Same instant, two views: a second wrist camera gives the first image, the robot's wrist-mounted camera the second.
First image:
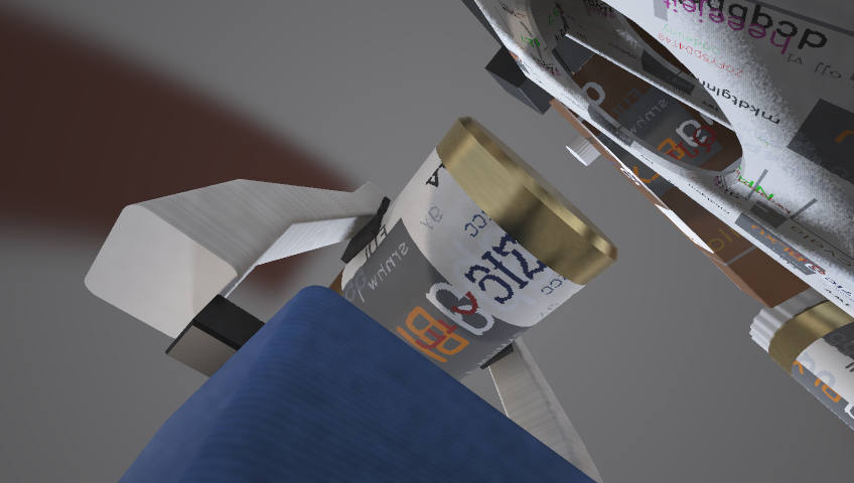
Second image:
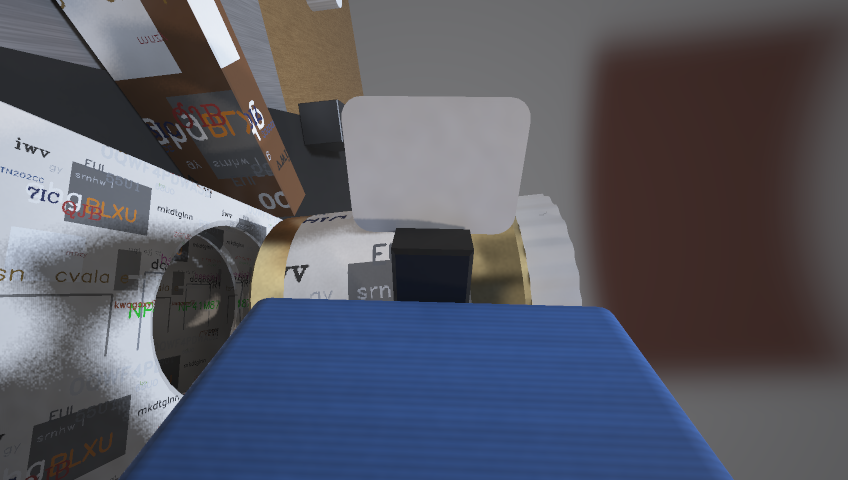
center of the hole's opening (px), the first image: (612, 92)
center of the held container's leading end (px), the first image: (541, 179)
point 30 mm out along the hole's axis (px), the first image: (520, 182)
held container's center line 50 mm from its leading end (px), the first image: (432, 289)
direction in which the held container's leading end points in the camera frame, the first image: [0.61, -0.69, -0.40]
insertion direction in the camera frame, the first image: [0.64, -0.67, -0.39]
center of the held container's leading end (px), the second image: (298, 297)
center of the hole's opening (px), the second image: (235, 308)
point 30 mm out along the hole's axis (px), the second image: (312, 304)
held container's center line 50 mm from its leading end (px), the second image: (434, 285)
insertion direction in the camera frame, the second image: [-0.99, 0.07, 0.08]
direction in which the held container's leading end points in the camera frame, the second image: [-0.99, 0.10, 0.09]
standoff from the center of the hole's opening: 26 mm
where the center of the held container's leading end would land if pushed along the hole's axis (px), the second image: (231, 300)
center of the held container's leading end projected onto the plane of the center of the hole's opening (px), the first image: (621, 103)

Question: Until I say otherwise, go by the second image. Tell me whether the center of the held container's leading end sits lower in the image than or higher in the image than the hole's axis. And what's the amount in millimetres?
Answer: higher, 3 mm

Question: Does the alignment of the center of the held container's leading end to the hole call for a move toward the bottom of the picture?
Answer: yes

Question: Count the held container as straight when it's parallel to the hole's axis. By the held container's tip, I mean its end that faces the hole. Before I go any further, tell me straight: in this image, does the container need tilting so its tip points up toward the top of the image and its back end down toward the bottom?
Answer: Yes

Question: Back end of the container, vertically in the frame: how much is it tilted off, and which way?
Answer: 2°, up

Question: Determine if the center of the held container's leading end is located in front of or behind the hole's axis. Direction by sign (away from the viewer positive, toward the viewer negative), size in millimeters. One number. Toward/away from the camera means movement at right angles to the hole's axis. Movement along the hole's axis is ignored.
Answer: -2

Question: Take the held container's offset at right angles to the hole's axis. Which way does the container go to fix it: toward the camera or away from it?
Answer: Away from the camera, 2 mm.

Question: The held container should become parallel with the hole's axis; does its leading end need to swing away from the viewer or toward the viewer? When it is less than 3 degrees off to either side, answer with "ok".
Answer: ok

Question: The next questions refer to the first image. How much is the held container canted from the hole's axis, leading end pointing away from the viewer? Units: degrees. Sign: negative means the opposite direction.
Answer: -1

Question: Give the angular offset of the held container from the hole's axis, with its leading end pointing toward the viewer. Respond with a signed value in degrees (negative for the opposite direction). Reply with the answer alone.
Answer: 1
